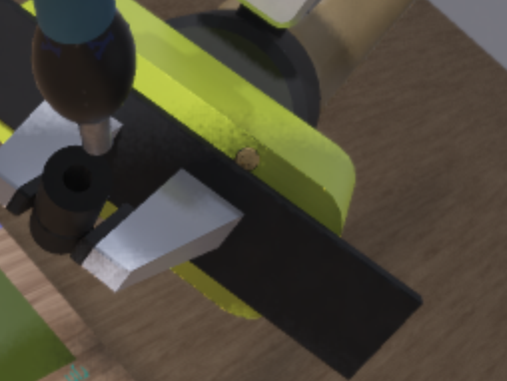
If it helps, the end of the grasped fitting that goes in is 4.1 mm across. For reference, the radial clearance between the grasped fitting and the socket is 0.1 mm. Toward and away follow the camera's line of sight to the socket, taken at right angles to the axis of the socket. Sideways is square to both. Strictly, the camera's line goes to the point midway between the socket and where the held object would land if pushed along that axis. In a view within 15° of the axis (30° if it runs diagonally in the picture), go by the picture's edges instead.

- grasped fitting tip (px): [98, 145]
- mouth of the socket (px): [77, 178]
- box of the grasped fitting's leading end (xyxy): [86, 135, 109, 155]
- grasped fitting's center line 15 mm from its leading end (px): [88, 84]
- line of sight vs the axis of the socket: 22 deg
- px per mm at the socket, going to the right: 6.9
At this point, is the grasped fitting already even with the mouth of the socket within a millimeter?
no
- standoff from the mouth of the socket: 1.4 cm
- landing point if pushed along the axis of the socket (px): [83, 182]
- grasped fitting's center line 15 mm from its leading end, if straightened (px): [117, 96]
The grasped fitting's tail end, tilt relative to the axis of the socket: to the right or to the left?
left
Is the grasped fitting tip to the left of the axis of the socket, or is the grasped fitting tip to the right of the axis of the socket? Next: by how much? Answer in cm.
0.1 cm right
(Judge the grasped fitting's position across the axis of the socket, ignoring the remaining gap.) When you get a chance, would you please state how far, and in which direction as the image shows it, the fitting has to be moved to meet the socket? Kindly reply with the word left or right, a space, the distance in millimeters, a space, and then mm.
left 1 mm
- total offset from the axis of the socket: 0.1 cm
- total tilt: 14 deg
